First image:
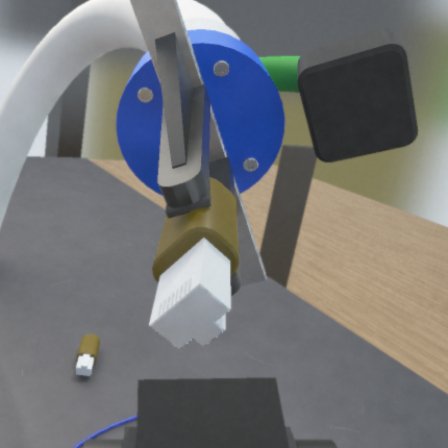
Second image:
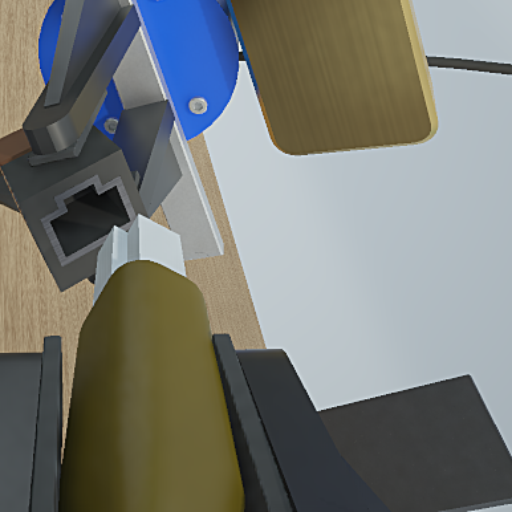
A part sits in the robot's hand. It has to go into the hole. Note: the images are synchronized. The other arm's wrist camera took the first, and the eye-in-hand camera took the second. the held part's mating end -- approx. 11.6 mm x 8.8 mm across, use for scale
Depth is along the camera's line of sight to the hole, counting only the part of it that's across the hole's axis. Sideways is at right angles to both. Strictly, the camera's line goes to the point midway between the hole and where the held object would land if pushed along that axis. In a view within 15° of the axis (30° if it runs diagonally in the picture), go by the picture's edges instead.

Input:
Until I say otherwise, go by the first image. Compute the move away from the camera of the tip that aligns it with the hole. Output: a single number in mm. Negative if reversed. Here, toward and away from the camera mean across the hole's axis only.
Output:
3.0
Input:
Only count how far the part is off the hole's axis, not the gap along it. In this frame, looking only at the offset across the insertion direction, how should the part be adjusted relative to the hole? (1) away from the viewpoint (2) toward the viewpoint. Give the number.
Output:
1
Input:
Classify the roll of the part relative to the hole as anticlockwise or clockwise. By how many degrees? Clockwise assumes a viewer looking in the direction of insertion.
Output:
Anticlockwise, 41°
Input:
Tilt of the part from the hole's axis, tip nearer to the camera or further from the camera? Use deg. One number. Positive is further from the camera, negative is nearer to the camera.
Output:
-22
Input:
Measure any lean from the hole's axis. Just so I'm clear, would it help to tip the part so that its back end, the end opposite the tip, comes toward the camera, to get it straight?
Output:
Yes
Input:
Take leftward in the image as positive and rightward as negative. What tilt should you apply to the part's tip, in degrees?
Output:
-6°
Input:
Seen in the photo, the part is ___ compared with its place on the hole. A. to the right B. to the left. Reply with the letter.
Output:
B
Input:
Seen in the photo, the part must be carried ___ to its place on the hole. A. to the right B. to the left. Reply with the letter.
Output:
A
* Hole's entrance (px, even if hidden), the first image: [202, 407]
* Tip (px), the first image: [189, 318]
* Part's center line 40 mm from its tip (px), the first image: [201, 210]
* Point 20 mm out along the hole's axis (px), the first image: [193, 288]
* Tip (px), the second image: [139, 256]
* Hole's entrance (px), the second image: [91, 221]
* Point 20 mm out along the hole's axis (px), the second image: [140, 287]
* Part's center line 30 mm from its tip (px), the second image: [143, 418]
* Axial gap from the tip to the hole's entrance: 12.4 mm
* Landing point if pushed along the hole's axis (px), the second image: [109, 219]
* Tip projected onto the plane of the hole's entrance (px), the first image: [194, 398]
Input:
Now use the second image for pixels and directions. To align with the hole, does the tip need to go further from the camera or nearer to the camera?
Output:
Nearer
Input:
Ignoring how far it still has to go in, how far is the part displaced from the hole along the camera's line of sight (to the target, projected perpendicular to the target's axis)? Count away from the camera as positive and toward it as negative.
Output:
+2.0 mm
